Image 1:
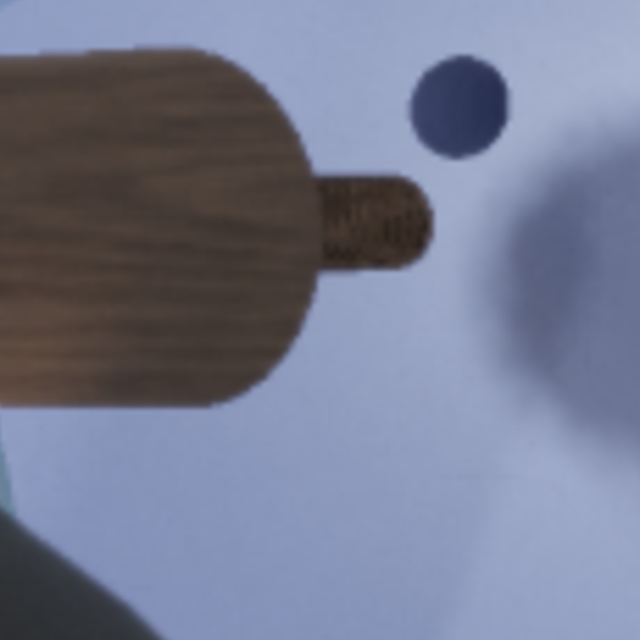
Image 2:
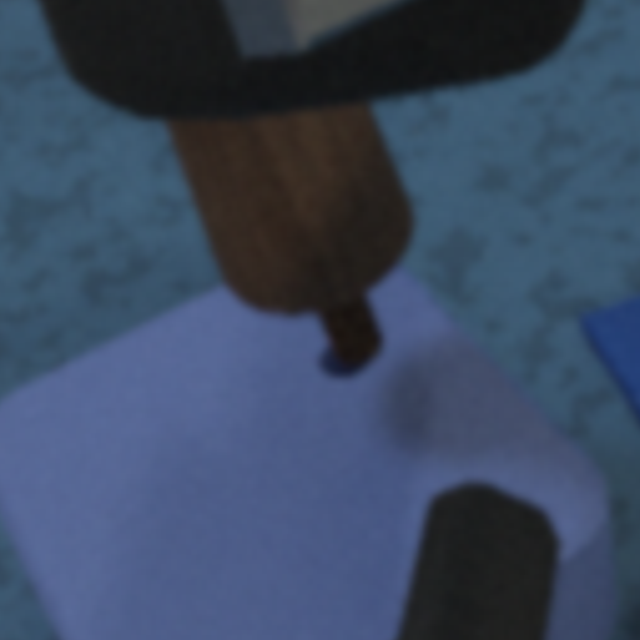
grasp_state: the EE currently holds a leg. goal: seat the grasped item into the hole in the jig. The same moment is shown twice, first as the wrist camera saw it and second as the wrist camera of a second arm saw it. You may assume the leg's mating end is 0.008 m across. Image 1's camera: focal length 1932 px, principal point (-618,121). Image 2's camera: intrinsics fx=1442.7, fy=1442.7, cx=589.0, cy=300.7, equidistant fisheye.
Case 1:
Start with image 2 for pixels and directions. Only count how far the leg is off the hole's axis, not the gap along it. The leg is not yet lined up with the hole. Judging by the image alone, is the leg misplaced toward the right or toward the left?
Toward the right
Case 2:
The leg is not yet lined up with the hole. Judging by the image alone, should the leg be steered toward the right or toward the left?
Toward the left
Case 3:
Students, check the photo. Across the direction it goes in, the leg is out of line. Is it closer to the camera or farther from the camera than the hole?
Closer
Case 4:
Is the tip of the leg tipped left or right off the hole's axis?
right
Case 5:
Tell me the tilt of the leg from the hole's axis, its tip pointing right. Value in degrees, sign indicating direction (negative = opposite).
6
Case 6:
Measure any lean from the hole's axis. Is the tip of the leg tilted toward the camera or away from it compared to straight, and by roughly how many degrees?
Away from the camera, 5°
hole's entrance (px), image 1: (458,107)
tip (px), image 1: (394,222)
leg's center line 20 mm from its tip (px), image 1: (204,226)
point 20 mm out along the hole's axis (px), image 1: (302,84)
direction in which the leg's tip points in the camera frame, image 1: [0.92, 0.00, 0.38]
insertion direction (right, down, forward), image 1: [0.88, 0.09, 0.47]
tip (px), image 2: (359,346)
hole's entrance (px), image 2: (346,357)
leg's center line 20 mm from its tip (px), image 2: (322,254)
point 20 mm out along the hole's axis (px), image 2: (321,261)
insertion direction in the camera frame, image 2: [0.07, 0.73, 0.68]
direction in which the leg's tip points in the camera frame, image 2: [0.14, 0.65, 0.75]
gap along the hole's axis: 11.5 mm
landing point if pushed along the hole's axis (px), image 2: (372,400)
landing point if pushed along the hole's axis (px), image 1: (482,231)
